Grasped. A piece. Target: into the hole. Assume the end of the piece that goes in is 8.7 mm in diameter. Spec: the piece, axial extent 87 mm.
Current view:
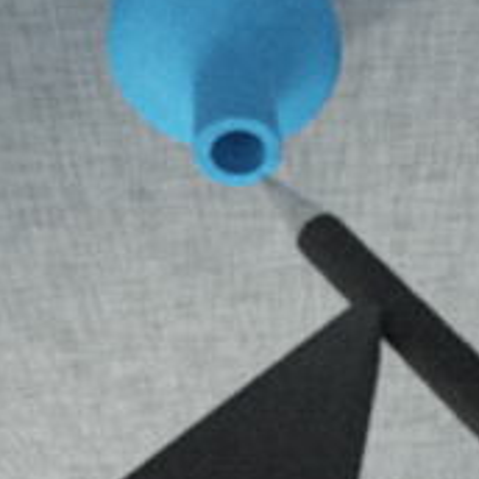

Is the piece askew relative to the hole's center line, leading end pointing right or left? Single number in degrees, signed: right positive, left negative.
-24.8
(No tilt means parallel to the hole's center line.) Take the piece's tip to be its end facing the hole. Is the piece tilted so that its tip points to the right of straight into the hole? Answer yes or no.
no
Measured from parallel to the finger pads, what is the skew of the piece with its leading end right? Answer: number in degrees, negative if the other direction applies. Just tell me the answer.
-38.8
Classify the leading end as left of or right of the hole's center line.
right
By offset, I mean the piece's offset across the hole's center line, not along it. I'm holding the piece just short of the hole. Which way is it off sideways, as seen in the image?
Right.
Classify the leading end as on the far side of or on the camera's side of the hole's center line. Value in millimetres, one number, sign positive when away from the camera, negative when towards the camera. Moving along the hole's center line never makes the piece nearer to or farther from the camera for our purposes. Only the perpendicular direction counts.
2.9
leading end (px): (260, 175)
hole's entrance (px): (238, 153)
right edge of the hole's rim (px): (267, 151)
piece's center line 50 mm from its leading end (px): (410, 327)
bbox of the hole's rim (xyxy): [209, 129, 267, 175]
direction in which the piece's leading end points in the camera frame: [-0.62, -0.55, 0.56]
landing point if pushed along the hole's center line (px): (259, 163)
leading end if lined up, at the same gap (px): (239, 165)
